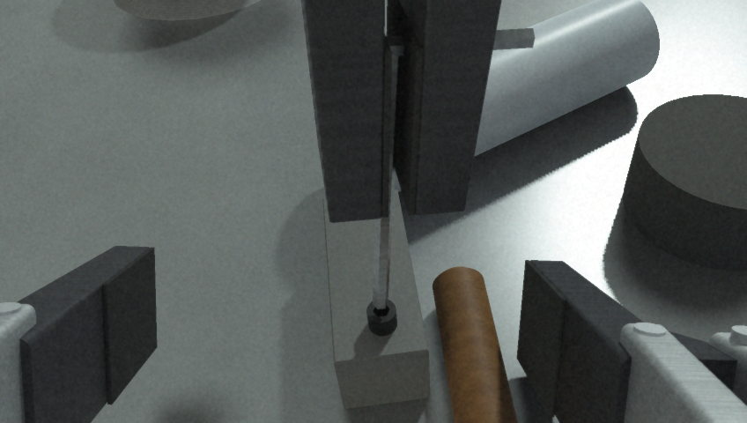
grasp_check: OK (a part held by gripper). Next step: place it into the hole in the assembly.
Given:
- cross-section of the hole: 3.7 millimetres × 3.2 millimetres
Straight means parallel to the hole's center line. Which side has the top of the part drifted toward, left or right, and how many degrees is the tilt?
Right, 6°
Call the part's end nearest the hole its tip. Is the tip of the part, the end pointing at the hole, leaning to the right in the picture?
No
